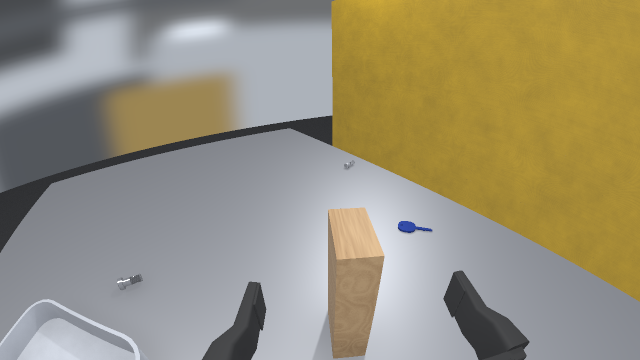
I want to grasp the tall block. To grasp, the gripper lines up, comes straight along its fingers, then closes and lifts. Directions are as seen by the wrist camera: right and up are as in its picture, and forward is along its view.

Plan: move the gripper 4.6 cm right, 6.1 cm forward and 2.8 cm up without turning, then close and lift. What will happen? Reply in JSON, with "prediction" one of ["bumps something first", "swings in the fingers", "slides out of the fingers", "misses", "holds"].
{"prediction": "bumps something first"}

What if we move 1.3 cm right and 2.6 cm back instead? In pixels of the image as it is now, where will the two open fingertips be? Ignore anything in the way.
[283, 323] and [495, 300]

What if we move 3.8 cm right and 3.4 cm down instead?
[340, 351] and [493, 326]
